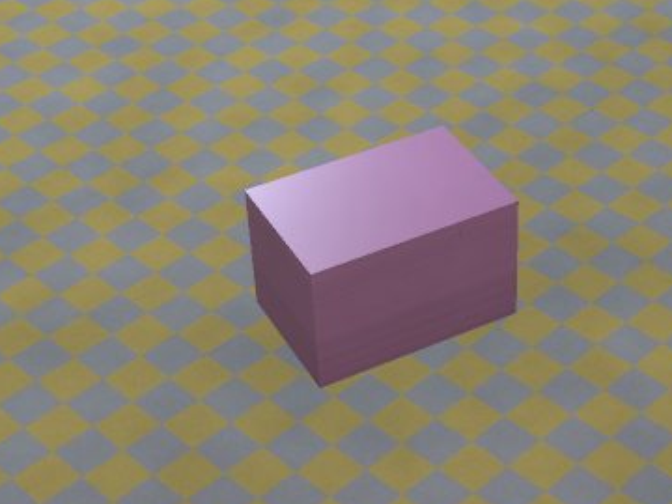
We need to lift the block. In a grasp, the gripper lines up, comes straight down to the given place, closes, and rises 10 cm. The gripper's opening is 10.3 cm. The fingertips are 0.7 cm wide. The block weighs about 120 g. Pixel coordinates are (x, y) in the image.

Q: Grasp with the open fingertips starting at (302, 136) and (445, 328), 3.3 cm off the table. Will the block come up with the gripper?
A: Yes
